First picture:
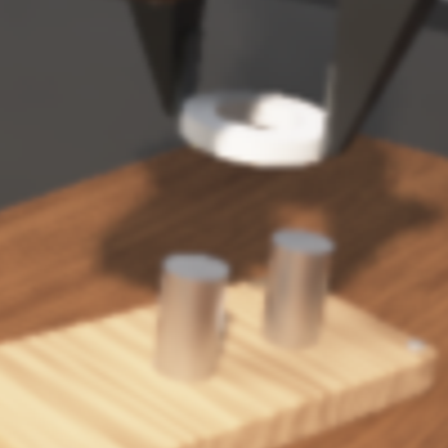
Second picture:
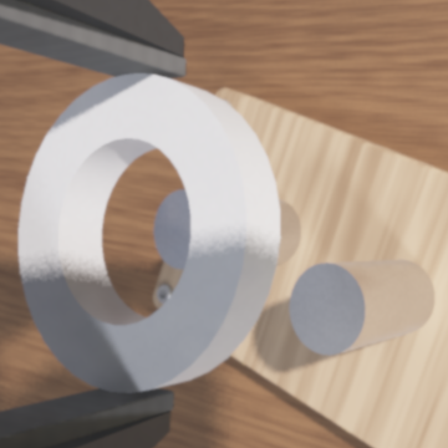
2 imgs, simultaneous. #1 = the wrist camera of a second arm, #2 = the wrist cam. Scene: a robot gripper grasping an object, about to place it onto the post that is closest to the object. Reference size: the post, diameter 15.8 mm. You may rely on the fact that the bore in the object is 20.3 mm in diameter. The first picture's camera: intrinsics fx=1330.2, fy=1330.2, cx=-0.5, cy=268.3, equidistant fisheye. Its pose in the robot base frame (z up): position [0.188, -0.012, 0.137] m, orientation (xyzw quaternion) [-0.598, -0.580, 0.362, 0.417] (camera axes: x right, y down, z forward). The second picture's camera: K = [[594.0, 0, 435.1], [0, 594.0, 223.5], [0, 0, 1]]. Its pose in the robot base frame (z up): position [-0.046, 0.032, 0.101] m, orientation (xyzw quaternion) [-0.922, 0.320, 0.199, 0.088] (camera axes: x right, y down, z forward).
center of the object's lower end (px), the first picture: x=256, y=138
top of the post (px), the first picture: x=196, y=267
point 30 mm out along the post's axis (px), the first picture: x=209, y=148
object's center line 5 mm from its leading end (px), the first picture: x=259, y=117
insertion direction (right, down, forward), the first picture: [-0.05, 0.92, 0.39]
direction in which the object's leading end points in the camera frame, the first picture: [-0.05, 0.91, 0.42]
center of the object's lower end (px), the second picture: x=161, y=232
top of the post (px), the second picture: x=326, y=308
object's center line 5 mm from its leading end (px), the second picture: x=124, y=231
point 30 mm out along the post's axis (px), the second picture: x=186, y=331
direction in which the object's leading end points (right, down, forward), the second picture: [0.40, 0.05, 0.92]
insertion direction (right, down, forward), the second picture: [0.42, 0.03, 0.91]
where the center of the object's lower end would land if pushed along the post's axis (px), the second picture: x=337, y=237
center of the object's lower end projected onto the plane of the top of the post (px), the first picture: x=238, y=283

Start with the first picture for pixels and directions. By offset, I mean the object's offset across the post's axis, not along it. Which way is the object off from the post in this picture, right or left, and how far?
Right, 10 mm

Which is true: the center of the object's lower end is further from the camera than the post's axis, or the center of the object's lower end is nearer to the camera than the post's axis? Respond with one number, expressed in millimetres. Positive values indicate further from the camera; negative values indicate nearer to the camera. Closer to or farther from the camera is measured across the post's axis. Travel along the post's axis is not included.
-7

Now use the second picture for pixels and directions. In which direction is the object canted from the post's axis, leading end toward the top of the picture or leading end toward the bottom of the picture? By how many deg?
1 degree down
